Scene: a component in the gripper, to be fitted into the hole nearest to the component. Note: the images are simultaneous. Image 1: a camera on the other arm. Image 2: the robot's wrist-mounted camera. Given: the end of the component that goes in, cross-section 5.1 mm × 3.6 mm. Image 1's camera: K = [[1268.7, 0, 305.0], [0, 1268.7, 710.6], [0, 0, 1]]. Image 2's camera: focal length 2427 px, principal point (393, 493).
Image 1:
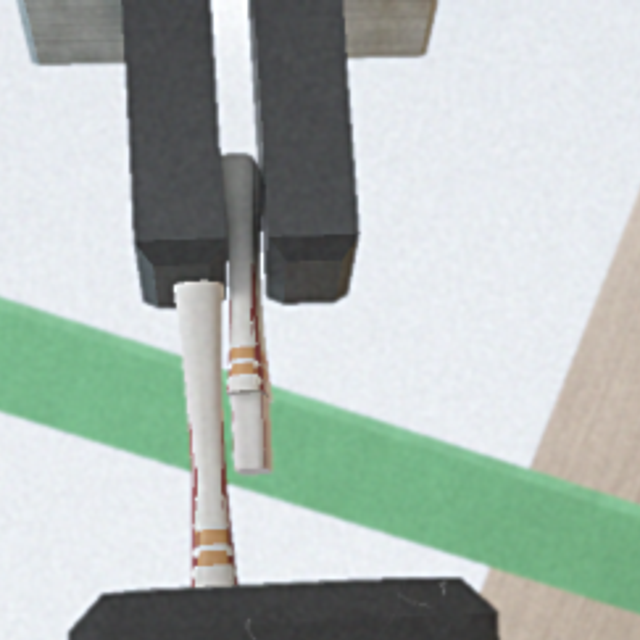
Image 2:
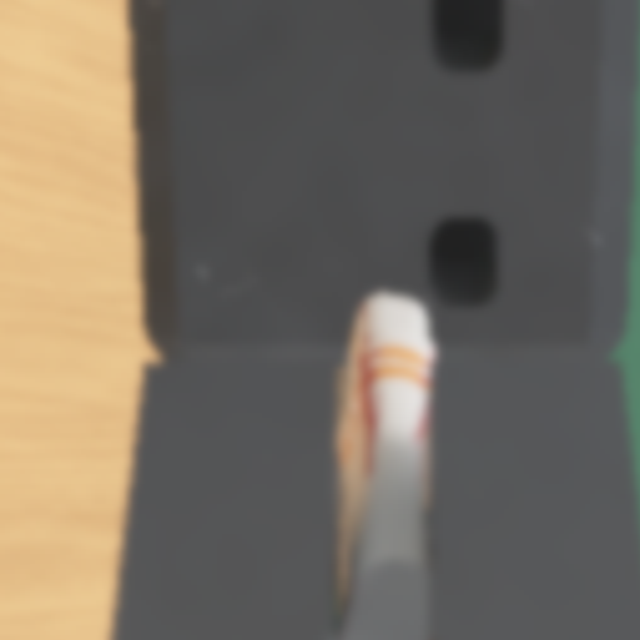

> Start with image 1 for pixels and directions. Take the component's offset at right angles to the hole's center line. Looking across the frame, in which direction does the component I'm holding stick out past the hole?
To the right.
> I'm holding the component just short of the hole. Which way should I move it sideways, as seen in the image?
Left.
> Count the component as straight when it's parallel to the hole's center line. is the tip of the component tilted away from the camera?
no
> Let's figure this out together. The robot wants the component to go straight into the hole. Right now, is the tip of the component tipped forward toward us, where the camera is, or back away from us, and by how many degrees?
Forward toward us, 3 degrees.
